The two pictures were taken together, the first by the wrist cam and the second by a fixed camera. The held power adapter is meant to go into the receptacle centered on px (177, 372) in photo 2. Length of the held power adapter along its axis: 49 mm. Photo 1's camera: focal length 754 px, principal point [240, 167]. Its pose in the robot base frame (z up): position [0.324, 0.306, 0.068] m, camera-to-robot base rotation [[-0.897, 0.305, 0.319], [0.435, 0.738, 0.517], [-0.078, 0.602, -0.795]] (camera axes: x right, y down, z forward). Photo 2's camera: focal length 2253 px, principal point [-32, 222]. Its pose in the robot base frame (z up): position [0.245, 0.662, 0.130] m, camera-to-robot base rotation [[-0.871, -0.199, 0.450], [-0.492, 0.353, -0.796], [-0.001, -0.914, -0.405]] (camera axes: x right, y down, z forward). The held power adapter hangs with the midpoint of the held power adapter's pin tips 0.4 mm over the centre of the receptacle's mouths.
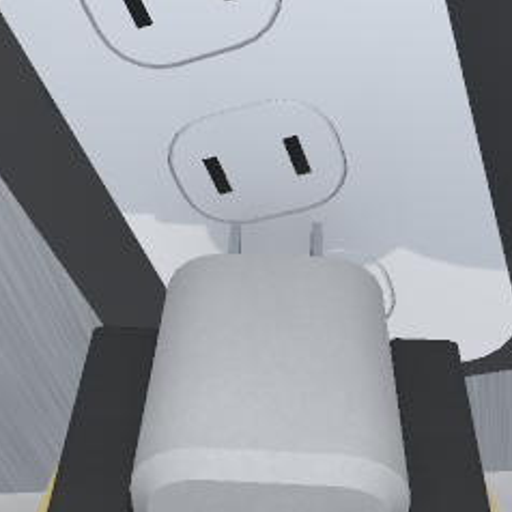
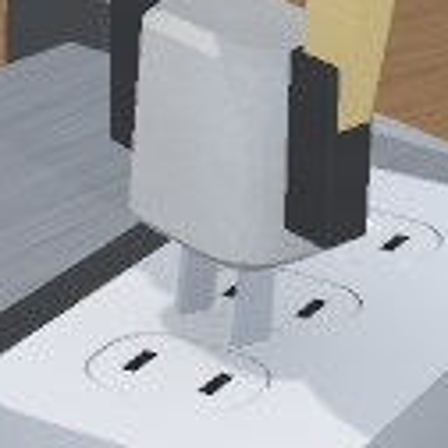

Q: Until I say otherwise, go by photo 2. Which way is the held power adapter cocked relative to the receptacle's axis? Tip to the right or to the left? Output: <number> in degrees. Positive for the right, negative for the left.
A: -2
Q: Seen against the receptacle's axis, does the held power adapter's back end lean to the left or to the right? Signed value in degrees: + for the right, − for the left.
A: 2
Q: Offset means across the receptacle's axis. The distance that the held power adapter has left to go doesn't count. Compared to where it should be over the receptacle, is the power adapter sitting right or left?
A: right
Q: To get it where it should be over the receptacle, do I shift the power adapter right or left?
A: left
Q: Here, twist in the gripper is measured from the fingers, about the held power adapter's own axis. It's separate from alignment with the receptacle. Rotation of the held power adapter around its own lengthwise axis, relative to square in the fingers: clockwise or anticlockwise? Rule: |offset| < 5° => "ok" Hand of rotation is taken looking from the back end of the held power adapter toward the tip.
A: ok
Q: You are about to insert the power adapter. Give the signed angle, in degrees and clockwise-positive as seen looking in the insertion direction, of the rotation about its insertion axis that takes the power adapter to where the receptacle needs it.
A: -20°
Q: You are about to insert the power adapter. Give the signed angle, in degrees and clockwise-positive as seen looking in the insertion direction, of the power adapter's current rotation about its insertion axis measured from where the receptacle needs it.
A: +20°
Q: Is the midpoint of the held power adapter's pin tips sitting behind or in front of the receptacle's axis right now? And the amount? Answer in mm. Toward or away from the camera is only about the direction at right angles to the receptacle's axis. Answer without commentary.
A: behind, 15.1 mm
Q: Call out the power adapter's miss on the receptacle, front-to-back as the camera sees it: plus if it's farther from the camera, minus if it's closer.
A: +15.1 mm
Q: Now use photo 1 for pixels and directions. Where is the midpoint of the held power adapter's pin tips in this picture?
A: [276, 235]
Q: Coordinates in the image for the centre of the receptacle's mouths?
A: [316, 298]
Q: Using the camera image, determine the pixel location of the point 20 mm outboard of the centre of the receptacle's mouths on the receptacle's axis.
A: [316, 396]
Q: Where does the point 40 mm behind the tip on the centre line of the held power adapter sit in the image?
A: [269, 456]
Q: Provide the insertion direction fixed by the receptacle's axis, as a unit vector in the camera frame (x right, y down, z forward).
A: [0.08, -0.60, 0.79]
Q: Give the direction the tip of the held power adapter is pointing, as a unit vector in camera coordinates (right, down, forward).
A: [0.06, -0.58, 0.81]
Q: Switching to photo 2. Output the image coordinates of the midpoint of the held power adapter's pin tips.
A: [221, 325]
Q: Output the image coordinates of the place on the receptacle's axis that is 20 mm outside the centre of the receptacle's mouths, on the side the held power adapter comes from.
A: [182, 247]
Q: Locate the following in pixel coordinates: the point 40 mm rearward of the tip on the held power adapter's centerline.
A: [245, 78]
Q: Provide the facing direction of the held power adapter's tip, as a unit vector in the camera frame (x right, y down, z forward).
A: [-0.04, 0.91, 0.40]
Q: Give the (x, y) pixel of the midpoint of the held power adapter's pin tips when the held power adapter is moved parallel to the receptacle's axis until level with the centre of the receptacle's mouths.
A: [221, 328]
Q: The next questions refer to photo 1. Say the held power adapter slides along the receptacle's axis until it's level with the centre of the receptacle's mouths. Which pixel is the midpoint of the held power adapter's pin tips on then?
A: [276, 233]
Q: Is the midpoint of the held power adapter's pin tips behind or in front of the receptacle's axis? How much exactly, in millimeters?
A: in front, 14.8 mm
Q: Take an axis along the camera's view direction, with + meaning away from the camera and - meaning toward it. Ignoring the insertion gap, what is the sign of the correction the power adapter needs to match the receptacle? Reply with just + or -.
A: +
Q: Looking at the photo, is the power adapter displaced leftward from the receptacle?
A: Yes
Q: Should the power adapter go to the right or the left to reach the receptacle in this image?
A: The right
